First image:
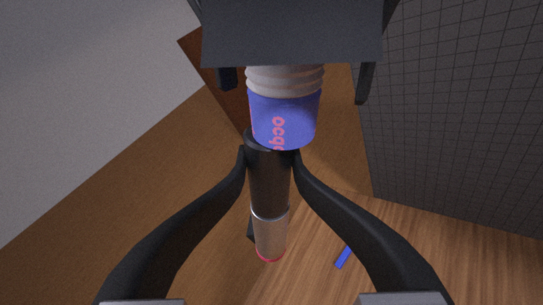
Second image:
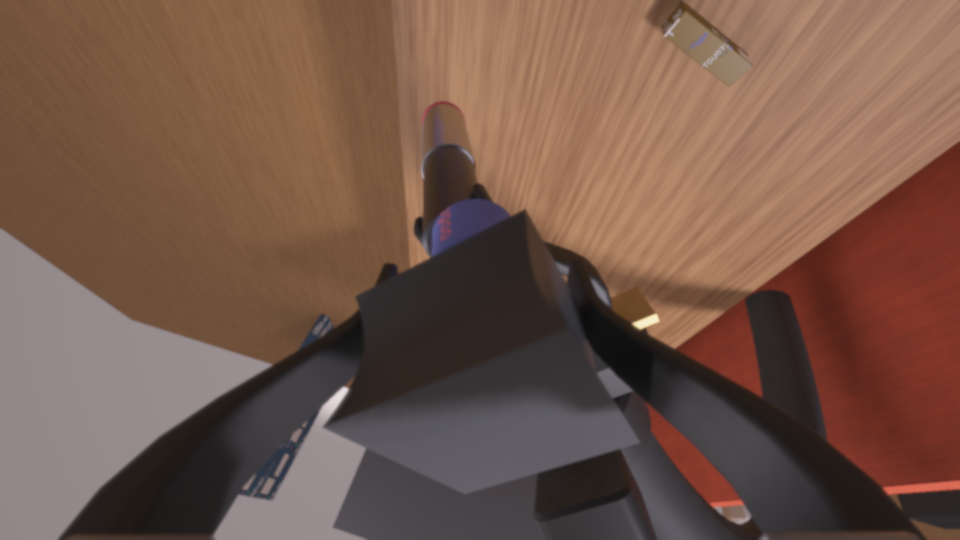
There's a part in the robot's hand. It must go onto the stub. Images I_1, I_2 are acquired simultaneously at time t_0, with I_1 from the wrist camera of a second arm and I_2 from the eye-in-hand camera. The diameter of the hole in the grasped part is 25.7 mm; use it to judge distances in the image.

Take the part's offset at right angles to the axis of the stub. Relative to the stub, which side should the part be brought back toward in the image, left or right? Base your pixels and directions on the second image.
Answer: Left

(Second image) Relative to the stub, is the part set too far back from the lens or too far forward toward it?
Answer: Too far forward toward the lens, 3 mm.

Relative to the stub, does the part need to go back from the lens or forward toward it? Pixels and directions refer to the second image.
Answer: Back from the lens, 3 mm.
